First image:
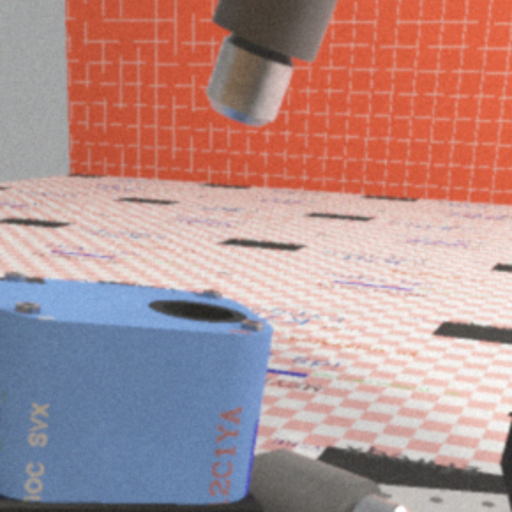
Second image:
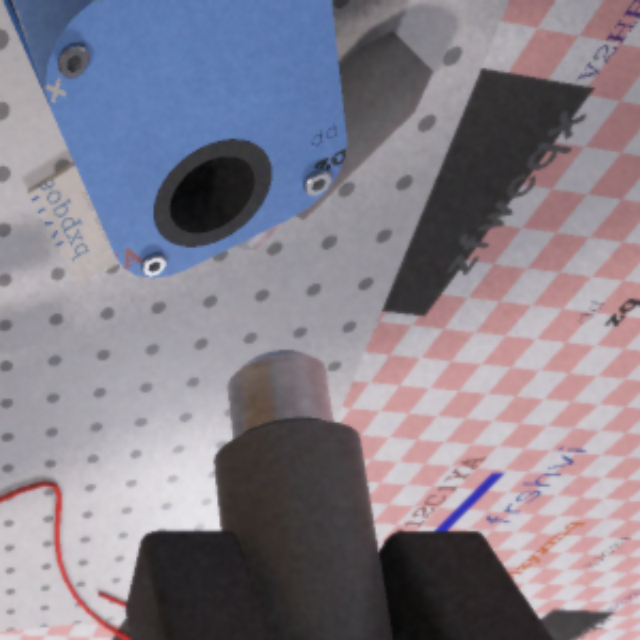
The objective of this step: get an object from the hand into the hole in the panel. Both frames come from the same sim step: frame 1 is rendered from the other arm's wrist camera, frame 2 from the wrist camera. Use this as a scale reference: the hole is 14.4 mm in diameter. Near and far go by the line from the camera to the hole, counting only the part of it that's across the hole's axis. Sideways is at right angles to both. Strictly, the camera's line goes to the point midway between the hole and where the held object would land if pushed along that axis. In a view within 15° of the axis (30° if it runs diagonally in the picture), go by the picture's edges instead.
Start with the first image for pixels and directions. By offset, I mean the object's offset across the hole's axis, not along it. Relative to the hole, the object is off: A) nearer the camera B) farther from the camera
A
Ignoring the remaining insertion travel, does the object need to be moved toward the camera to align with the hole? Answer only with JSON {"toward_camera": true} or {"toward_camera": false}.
{"toward_camera": false}
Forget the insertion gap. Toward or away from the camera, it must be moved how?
Away from the camera
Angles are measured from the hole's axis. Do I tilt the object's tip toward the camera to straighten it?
Yes.
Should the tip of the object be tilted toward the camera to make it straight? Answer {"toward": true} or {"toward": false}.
{"toward": true}
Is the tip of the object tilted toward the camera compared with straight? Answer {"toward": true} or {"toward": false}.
{"toward": false}
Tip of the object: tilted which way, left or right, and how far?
12° to the left
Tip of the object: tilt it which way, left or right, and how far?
12° to the right
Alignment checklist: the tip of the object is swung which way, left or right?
left
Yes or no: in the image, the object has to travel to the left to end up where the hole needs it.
Yes
